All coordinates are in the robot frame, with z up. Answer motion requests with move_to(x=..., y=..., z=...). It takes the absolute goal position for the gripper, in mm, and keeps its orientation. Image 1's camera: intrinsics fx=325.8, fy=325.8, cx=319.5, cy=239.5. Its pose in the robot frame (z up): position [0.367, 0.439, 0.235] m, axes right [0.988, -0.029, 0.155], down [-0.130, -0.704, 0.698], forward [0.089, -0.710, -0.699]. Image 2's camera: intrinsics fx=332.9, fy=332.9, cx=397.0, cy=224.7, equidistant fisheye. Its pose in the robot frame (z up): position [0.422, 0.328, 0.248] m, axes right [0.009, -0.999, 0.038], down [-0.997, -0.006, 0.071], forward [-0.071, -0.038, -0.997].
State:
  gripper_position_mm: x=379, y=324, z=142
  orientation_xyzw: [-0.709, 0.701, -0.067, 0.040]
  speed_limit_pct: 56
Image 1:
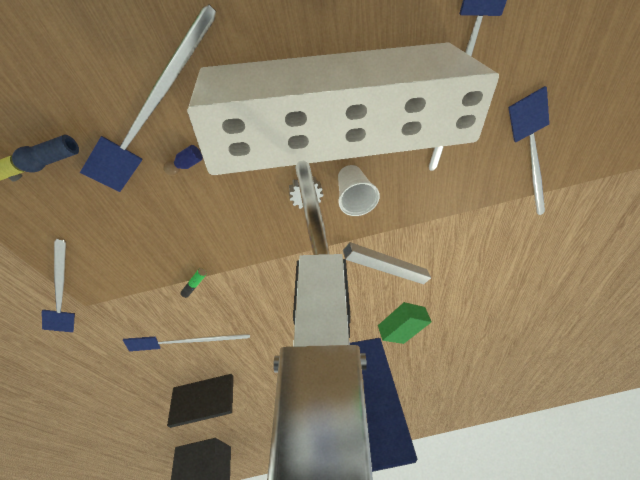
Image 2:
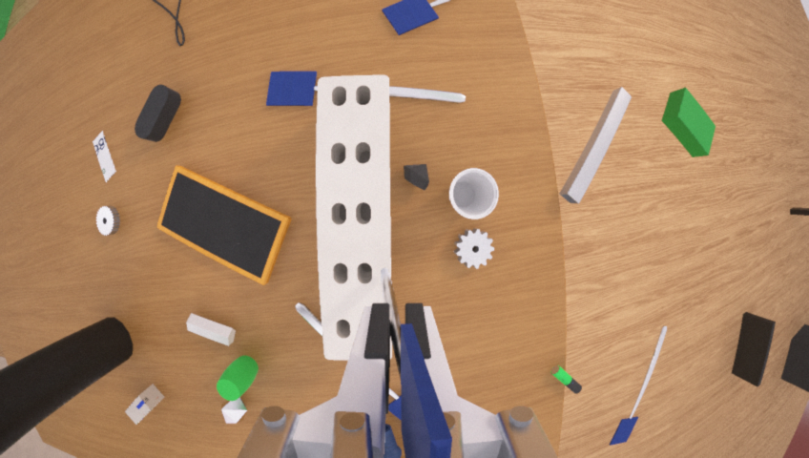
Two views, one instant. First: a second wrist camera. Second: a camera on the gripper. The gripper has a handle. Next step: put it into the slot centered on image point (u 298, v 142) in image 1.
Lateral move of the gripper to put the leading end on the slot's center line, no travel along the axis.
move_to(x=378, y=336, z=142)
